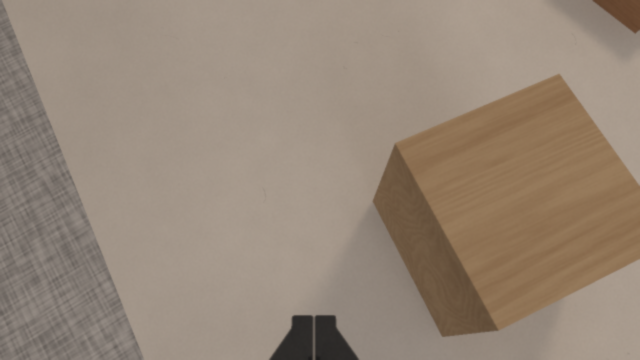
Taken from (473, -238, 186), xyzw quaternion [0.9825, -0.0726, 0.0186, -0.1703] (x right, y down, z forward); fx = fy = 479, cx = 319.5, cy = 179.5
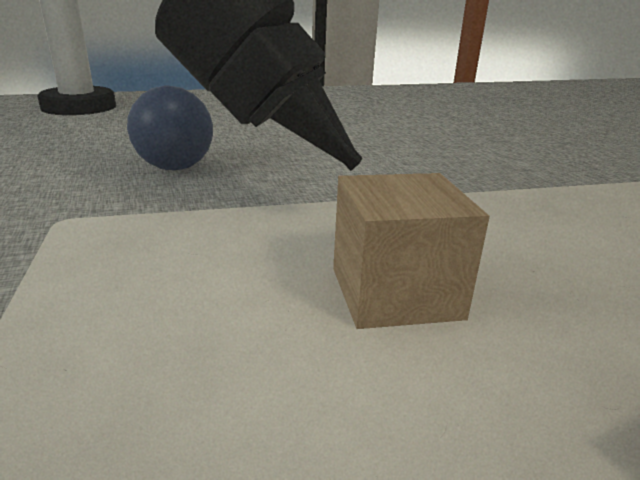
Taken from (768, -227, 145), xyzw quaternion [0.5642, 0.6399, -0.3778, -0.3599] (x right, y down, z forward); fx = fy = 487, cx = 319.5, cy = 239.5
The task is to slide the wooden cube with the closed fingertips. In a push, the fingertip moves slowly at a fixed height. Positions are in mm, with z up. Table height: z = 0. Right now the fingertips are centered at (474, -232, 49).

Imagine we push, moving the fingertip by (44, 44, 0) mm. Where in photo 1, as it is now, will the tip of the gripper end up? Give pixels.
(434, 157)

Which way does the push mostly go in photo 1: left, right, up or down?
up

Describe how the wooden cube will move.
It slides, and turns clockwise by about 20° (seen from above).
